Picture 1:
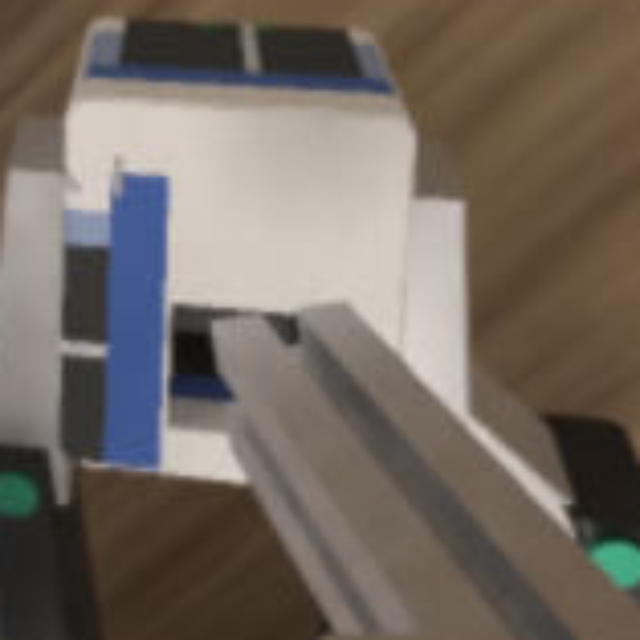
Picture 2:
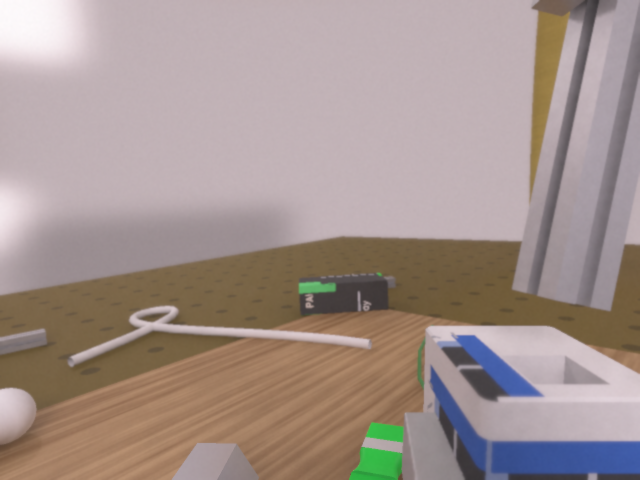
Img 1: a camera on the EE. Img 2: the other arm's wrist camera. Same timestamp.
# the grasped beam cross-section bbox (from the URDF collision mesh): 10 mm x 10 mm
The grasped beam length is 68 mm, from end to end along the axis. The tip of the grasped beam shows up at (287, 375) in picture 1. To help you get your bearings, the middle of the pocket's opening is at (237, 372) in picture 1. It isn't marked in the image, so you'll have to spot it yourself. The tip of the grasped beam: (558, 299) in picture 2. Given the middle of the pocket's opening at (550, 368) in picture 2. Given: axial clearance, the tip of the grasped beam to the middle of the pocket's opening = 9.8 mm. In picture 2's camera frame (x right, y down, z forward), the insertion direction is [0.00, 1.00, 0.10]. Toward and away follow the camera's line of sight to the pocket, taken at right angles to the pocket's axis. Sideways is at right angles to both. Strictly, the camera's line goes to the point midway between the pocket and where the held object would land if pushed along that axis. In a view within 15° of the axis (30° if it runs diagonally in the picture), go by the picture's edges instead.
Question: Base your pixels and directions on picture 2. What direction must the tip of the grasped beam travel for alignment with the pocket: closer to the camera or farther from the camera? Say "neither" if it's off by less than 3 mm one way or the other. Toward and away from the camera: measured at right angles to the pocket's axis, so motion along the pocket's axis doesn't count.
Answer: Closer
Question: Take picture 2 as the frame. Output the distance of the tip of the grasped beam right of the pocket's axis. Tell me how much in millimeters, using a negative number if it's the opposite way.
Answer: 0.5
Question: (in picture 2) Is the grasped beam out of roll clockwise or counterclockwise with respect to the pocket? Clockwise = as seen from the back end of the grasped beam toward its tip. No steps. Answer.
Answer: Counterclockwise
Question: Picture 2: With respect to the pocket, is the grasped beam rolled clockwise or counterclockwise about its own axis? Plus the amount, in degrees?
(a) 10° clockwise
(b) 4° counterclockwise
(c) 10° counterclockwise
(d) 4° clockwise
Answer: c
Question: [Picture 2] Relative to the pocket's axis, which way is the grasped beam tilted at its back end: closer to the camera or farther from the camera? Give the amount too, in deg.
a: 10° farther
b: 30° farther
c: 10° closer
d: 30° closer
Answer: a
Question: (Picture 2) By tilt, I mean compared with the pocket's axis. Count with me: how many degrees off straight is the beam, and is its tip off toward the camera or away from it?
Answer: 10 degrees, toward the camera.
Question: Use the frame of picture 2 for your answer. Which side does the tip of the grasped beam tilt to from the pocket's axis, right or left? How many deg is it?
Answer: Left, 7°
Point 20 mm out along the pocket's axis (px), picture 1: (244, 496)
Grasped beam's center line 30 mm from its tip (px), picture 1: (429, 566)
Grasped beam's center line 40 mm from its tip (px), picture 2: (608, 59)
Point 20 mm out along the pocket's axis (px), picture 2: (558, 239)
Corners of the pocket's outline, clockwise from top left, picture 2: (500, 355), (565, 355), (610, 384), (533, 384)
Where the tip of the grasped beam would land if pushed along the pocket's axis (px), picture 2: (554, 357)
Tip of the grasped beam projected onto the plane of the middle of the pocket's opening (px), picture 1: (281, 322)
